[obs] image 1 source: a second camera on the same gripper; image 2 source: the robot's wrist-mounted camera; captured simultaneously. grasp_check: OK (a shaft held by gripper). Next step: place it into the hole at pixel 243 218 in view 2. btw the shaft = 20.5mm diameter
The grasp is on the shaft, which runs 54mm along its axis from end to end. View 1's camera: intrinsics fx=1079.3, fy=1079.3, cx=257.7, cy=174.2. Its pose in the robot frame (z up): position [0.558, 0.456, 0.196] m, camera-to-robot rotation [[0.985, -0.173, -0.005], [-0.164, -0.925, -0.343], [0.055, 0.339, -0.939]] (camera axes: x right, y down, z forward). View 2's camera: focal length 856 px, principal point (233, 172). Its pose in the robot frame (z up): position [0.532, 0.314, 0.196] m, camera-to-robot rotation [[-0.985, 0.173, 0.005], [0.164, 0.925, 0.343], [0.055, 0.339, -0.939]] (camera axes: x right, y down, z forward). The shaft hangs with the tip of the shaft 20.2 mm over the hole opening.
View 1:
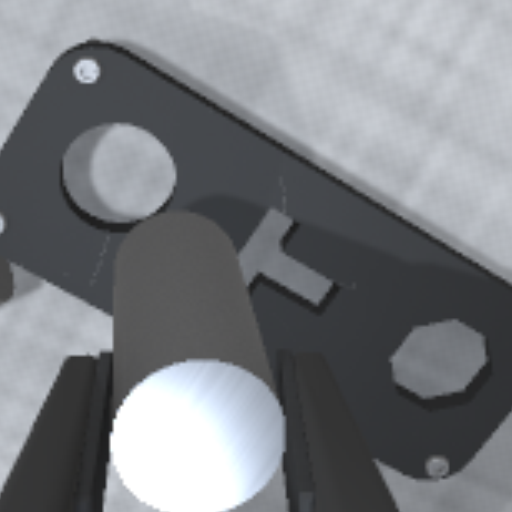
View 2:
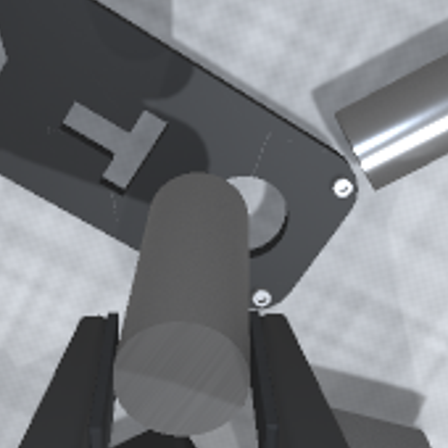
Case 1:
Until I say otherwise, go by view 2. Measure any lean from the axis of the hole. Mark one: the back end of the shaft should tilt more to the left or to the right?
right
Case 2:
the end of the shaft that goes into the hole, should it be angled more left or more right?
left
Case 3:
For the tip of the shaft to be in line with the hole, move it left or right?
right
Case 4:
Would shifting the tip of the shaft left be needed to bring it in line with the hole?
no
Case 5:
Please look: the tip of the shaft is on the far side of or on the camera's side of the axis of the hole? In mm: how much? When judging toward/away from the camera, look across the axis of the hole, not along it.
camera's side, 9.8 mm
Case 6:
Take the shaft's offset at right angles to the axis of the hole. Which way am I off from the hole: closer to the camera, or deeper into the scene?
Closer to the camera.
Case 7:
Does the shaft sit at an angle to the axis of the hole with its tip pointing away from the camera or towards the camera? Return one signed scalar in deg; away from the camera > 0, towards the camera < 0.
-2.9
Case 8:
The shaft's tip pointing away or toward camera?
toward
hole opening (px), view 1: (117, 179)
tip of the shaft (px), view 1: (176, 269)
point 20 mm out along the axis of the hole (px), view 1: (109, 221)
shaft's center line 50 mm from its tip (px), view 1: (197, 420)
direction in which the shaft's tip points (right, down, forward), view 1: [-0.12, -0.28, 0.95]
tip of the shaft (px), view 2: (199, 218)
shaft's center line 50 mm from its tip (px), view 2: (183, 362)
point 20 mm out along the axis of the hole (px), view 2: (250, 255)
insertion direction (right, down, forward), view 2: [-0.05, -0.34, 0.94]
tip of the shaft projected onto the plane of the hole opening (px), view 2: (197, 184)
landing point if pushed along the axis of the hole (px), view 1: (178, 223)
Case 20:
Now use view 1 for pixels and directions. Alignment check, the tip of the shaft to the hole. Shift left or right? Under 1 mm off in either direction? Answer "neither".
left
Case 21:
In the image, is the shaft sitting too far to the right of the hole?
Yes
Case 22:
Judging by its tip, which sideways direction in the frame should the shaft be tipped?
Right
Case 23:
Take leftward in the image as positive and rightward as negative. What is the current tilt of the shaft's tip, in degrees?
3.3°
